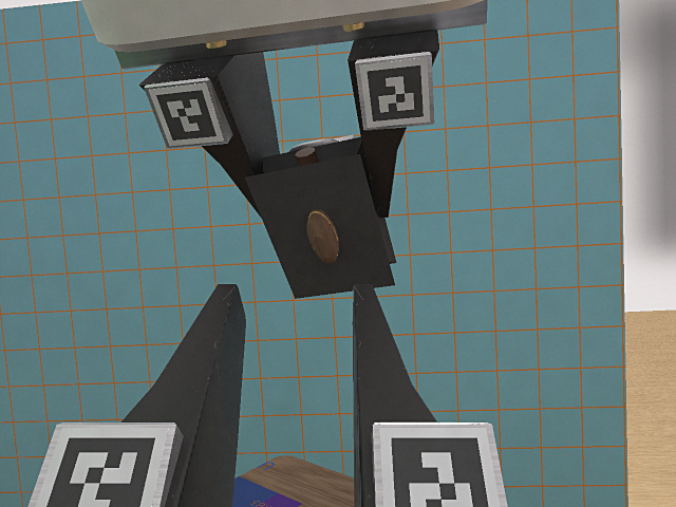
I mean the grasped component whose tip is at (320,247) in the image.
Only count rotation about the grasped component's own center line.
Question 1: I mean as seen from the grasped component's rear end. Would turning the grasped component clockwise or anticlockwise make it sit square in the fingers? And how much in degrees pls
7° anticlockwise
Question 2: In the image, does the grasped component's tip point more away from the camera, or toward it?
toward
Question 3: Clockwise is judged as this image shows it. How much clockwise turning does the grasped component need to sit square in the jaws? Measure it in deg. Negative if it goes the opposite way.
7
